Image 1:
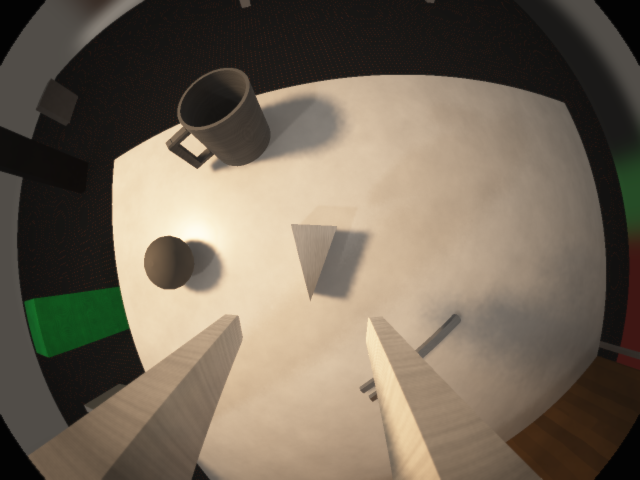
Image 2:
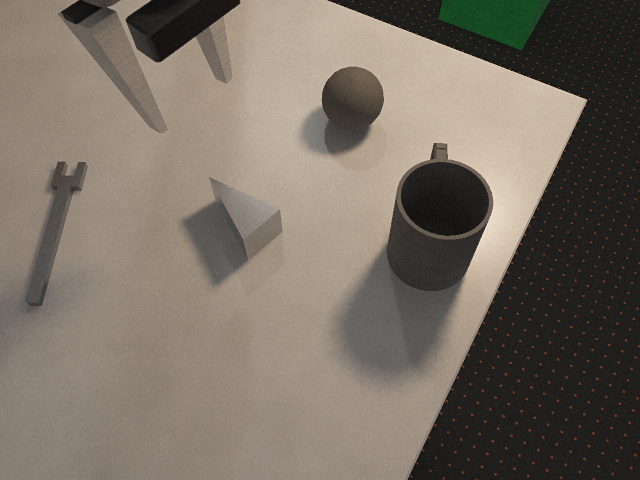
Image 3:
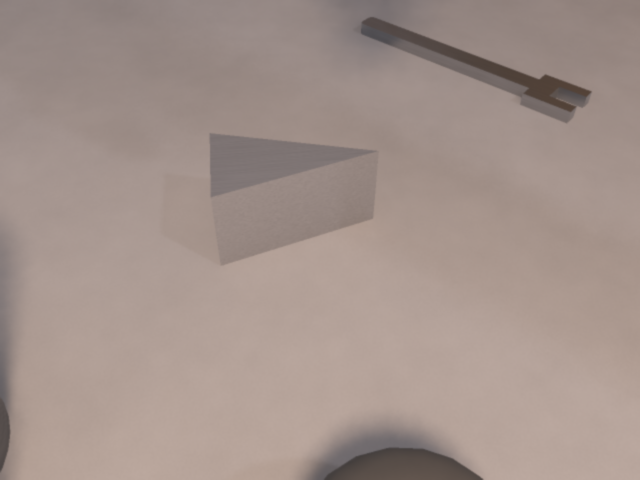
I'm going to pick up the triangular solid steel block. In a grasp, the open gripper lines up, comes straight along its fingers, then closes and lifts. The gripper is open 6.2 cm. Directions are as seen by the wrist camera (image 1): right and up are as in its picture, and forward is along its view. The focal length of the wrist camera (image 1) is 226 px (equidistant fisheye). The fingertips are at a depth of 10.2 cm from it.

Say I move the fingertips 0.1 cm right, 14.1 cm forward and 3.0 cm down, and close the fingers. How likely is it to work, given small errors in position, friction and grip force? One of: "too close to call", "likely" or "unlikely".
unlikely

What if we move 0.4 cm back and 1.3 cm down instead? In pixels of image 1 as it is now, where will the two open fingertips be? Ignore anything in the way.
(241, 353) and (366, 356)

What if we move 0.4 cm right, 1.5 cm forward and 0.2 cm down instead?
(256, 321) and (368, 322)

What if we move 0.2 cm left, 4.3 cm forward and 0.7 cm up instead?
(258, 293) and (352, 294)

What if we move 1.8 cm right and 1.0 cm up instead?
(274, 310) and (402, 308)
